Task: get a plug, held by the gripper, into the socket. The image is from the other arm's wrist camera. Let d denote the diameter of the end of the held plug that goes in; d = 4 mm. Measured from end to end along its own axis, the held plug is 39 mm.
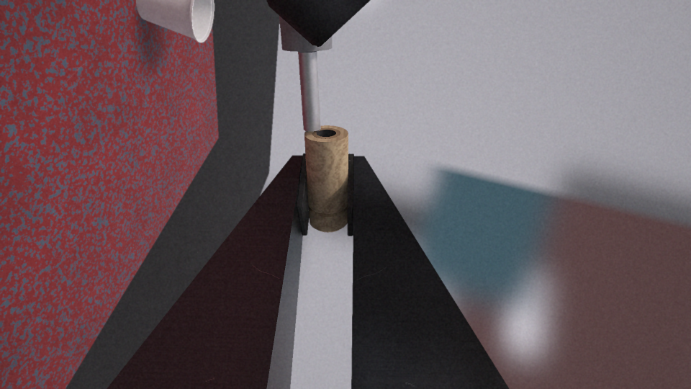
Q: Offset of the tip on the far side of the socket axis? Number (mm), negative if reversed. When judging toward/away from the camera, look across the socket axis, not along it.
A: 0.3

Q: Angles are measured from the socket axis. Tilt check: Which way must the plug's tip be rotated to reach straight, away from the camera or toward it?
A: The tip must be rotated 4° away from the camera.

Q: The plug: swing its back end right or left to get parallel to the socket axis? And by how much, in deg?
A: right, 1°

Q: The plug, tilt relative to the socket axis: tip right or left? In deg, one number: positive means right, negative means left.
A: 1

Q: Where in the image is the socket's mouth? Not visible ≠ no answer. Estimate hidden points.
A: (326, 133)

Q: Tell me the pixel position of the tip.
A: (312, 131)

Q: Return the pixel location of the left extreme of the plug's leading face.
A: (306, 131)

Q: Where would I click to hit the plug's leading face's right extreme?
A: (318, 130)

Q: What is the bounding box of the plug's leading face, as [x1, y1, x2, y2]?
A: [306, 129, 318, 133]

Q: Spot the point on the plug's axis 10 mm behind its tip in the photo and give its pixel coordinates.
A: (309, 87)

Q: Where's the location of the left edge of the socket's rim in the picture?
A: (316, 133)

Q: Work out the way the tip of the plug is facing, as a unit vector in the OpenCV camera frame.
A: [0.02, 0.89, 0.46]

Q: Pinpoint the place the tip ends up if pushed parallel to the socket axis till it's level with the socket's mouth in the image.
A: (312, 133)

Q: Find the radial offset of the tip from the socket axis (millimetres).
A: 3.2 mm
